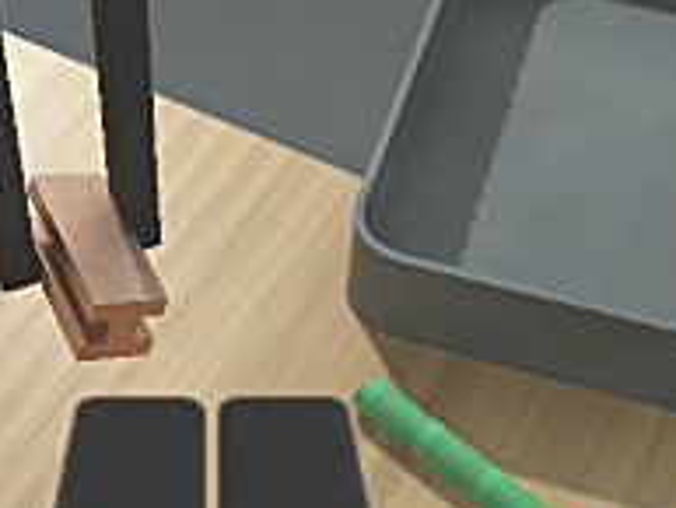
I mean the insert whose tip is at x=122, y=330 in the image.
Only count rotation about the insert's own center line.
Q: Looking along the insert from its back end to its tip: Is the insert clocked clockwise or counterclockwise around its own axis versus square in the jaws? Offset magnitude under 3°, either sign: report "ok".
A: counterclockwise
